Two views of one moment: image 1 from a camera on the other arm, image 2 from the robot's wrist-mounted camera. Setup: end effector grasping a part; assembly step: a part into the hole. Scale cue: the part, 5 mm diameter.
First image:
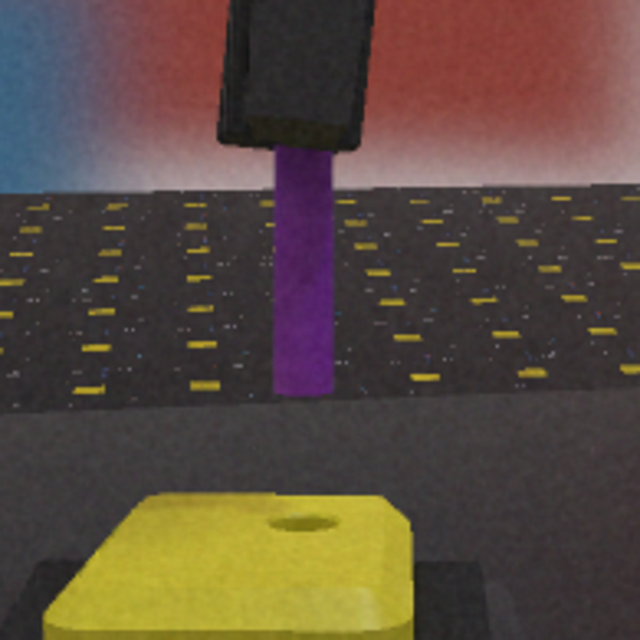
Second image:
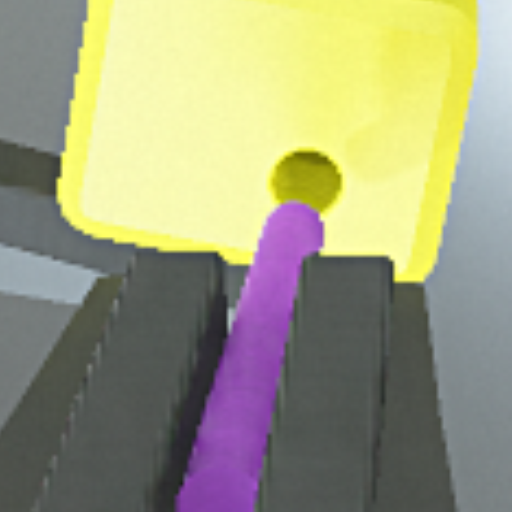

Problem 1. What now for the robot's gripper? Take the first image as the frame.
It's lined up and straight, so guide it straight in.
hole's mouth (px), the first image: (303, 521)
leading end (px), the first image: (303, 391)
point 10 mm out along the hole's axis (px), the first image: (303, 405)
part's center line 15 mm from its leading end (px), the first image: (303, 214)
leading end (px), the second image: (293, 232)
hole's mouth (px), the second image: (306, 184)
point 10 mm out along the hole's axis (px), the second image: (295, 226)
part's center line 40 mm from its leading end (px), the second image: (226, 489)
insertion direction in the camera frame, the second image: [0.01, -0.19, 0.98]
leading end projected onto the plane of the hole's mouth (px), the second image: (306, 184)
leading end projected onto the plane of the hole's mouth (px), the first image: (303, 521)
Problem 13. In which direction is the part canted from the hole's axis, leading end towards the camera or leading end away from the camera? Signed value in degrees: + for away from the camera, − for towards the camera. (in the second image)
0
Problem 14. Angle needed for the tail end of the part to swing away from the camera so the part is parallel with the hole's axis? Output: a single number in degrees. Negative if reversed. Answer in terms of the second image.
0
